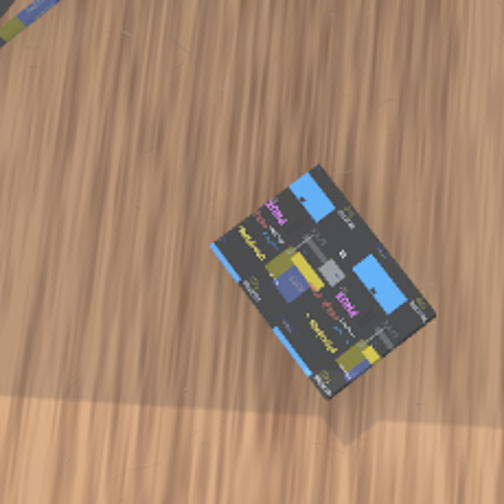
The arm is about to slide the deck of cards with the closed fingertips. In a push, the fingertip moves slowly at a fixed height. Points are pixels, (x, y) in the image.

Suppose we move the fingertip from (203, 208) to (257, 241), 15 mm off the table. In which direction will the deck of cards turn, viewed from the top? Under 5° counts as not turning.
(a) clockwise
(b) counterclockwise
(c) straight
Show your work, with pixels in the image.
In the image, it goes mostly right.
The center of mass is at (324, 281).
The push's line passes through the center of mass.
Pushing right, through the center of mass, slides it with almost no turn.
Answer: c
